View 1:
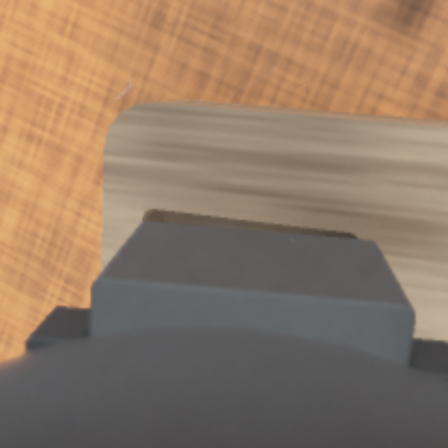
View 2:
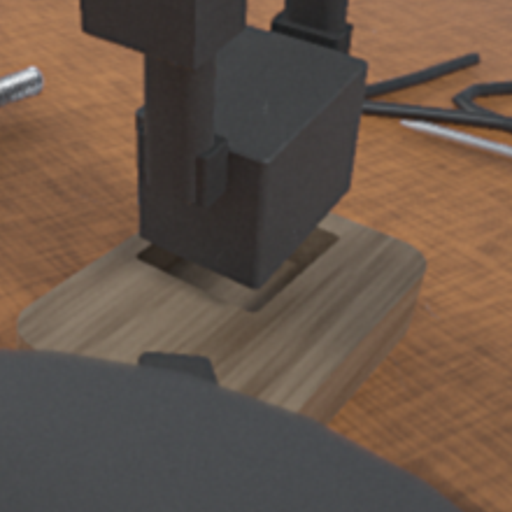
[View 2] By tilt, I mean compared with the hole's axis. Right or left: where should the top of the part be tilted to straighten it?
right
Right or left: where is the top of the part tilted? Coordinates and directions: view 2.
left
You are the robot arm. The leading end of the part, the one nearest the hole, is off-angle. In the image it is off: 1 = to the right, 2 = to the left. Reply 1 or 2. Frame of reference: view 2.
1
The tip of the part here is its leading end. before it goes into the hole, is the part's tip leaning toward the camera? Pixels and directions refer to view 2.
no
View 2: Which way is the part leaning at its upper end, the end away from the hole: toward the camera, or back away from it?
Toward the camera
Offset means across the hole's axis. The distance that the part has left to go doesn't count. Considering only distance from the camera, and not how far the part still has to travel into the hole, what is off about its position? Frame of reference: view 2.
It is too close to the camera
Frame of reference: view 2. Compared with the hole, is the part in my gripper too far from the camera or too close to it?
It's too close to the camera.
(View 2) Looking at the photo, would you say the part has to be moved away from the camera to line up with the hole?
Yes
